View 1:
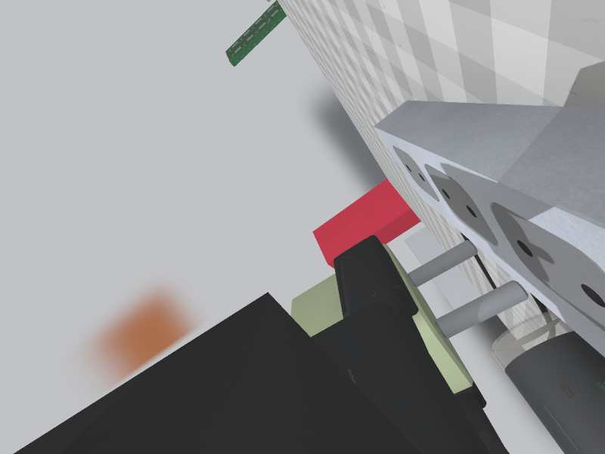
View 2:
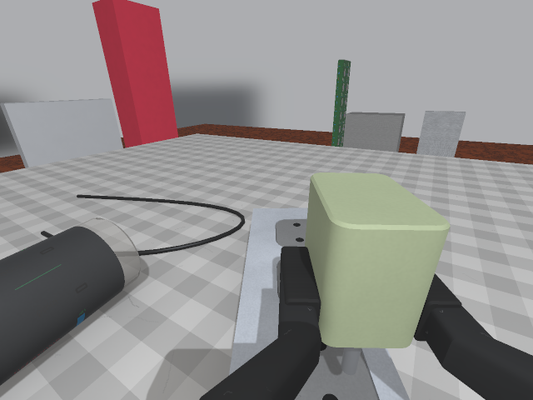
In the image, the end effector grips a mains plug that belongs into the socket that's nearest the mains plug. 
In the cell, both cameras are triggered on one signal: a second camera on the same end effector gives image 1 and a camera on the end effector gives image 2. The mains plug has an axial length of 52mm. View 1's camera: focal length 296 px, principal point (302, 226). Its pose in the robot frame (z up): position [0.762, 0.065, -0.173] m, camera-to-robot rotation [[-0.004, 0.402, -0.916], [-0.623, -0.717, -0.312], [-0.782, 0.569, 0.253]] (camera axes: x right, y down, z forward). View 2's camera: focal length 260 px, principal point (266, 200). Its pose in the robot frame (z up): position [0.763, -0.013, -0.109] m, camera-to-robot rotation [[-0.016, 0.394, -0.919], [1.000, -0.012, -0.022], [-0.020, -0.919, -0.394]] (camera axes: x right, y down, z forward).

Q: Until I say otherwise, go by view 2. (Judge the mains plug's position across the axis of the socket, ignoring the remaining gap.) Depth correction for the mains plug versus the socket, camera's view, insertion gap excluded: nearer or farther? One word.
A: nearer

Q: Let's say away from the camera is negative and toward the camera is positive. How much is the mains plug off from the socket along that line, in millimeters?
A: -5.6 mm

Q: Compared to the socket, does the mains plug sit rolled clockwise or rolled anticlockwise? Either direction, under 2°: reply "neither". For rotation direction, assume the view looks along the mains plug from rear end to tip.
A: neither

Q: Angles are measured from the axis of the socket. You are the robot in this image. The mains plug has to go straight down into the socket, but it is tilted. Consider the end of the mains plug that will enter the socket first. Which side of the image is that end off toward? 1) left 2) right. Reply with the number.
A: 1

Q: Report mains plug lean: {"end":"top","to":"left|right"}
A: {"end":"top","to":"right"}

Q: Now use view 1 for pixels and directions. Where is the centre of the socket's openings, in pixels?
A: (554, 268)

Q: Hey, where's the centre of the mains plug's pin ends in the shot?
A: (494, 264)

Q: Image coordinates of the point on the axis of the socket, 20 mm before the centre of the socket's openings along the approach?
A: (469, 313)

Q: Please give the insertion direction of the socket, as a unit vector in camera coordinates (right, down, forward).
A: [0.78, -0.57, -0.25]

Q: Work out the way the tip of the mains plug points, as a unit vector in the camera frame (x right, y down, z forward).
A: [0.80, -0.55, -0.24]

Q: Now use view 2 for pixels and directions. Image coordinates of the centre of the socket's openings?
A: (324, 370)

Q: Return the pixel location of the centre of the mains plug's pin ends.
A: (340, 340)

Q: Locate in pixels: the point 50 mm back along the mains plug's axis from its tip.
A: (365, 200)

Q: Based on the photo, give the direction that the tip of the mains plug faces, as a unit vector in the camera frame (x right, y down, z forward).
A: [-0.01, 0.92, 0.40]

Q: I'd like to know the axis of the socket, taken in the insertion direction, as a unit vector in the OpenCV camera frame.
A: [0.02, 0.92, 0.39]

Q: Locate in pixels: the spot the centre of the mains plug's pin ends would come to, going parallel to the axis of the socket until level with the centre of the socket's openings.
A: (337, 358)

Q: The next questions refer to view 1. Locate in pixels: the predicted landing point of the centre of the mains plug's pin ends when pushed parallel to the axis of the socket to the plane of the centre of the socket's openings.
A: (531, 243)
